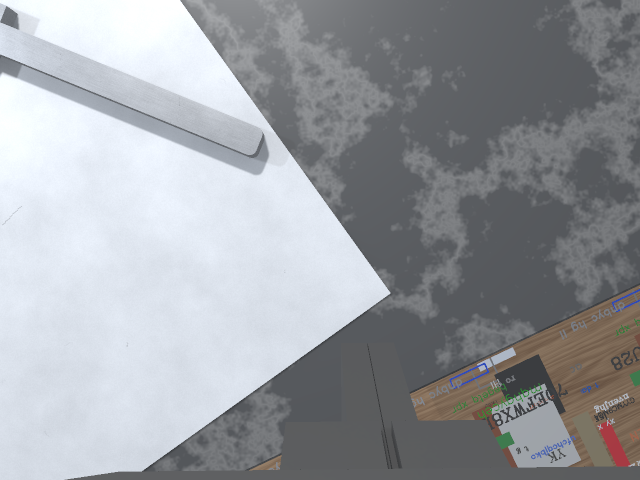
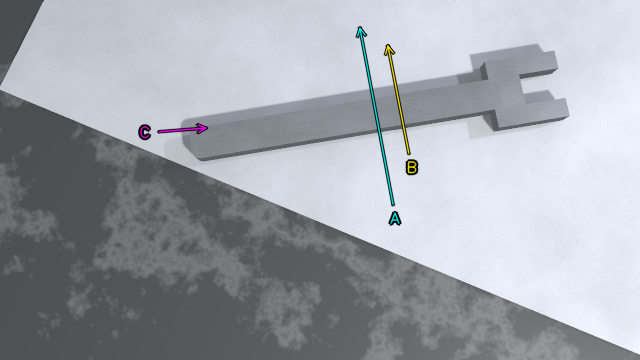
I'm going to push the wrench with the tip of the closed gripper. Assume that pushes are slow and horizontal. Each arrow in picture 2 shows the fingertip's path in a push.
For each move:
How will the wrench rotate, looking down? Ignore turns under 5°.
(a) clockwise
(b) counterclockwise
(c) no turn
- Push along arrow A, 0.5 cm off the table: a
